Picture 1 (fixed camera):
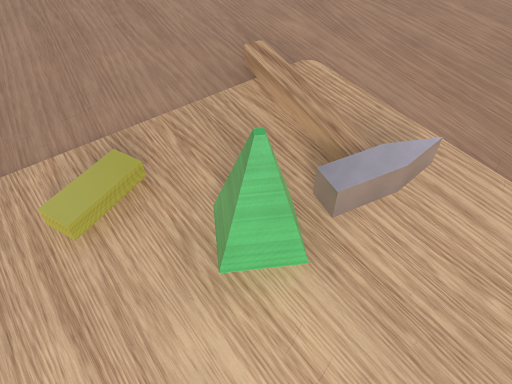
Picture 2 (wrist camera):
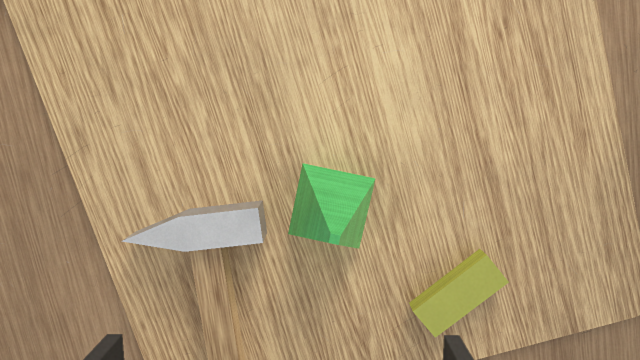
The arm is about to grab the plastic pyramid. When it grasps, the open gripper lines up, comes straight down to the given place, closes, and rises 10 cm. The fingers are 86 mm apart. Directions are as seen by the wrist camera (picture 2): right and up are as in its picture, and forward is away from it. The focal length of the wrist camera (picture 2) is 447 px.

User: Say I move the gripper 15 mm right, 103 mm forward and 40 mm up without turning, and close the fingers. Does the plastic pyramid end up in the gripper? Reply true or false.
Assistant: false

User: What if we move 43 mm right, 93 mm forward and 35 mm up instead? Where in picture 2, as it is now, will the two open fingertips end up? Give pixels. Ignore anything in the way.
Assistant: [299, 202] and [478, 203]
